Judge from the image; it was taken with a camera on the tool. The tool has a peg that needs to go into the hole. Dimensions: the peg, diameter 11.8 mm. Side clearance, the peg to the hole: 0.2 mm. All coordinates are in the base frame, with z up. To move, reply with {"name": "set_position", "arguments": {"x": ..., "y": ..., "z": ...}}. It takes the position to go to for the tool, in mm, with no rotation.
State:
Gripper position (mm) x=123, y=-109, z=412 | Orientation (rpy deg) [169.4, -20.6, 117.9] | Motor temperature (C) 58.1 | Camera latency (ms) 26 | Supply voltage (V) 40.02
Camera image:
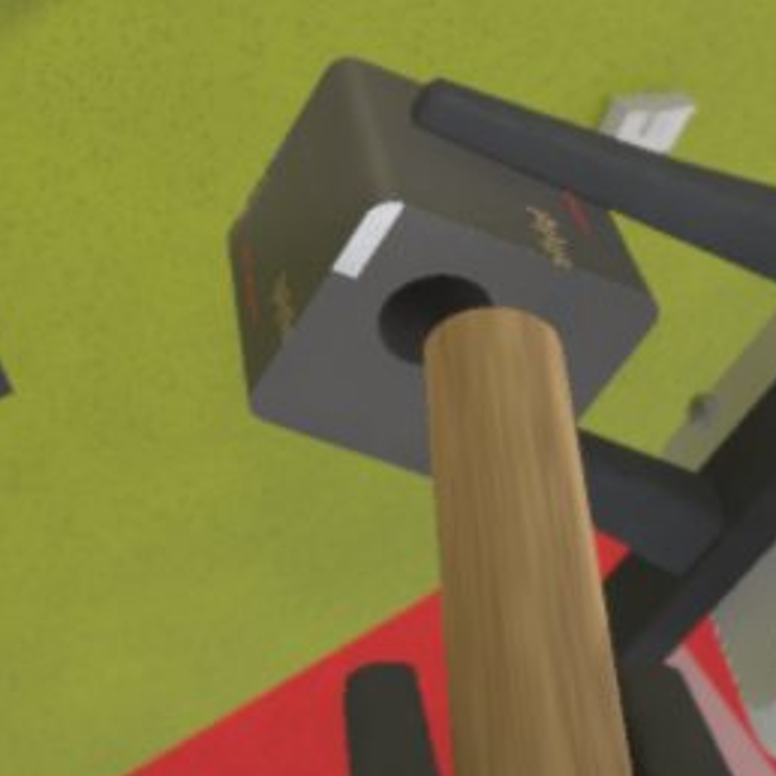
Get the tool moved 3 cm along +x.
{"name": "set_position", "arguments": {"x": 153, "y": -109, "z": 412}}
